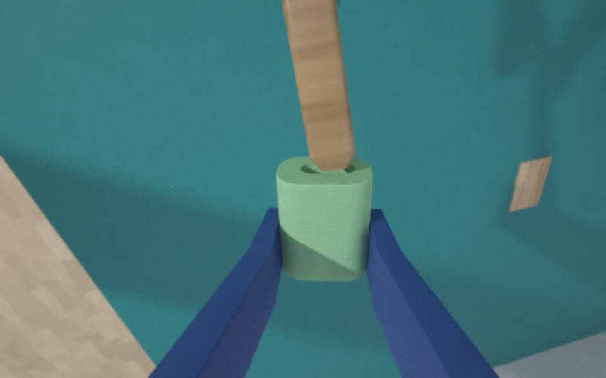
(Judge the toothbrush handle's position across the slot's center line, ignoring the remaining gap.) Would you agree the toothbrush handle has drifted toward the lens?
Yes

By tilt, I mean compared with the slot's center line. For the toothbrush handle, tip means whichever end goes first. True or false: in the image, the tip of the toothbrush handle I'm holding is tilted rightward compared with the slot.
True

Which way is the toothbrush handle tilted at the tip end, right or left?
Right

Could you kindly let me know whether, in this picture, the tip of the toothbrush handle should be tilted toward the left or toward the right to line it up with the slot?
The tip should be tilted toward the left.

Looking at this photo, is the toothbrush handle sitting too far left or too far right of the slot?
It's sitting too far right.

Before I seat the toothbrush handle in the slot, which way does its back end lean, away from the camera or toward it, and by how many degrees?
Away from the camera, by 6 degrees.

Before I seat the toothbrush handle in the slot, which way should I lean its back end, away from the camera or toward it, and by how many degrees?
Toward the camera, by 6 degrees.
